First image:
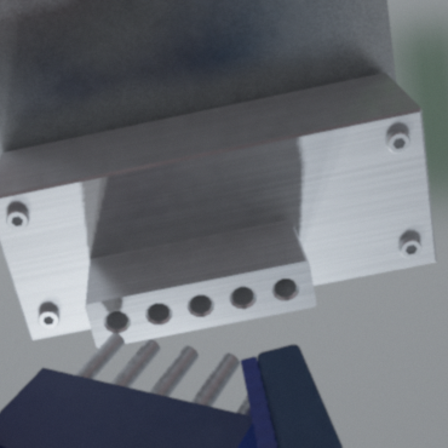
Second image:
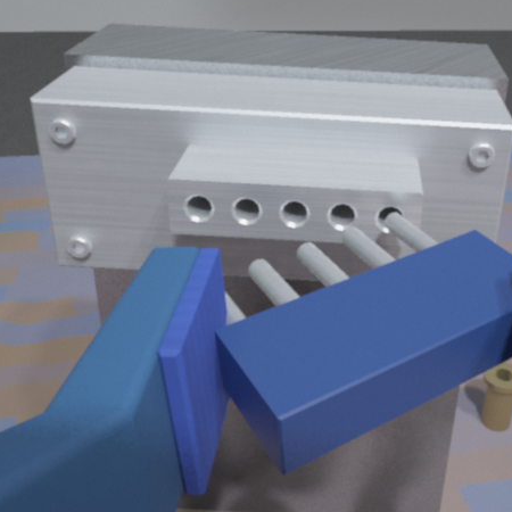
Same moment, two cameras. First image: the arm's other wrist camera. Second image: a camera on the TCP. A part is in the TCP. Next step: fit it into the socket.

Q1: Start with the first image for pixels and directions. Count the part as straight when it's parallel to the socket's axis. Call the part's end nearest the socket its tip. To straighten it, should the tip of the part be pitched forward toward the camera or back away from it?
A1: The tip should be pitched back away from the camera.

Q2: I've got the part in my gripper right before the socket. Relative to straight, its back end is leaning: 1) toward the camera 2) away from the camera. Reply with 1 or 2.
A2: 2

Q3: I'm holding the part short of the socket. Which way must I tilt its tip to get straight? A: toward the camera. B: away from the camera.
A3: B

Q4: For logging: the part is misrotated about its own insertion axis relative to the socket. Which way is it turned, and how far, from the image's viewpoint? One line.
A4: counterclockwise 4 degrees

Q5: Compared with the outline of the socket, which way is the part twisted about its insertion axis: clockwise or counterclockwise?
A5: It's twisted counterclockwise.

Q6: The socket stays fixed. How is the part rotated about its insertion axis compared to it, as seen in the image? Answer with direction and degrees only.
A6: counterclockwise 4 degrees

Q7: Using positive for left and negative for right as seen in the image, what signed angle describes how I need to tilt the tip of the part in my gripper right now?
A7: 34°

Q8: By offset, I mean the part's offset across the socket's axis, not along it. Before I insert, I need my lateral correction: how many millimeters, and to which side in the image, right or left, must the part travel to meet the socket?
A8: 2.9 mm, right

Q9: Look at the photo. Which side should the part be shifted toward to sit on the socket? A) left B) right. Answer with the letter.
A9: B
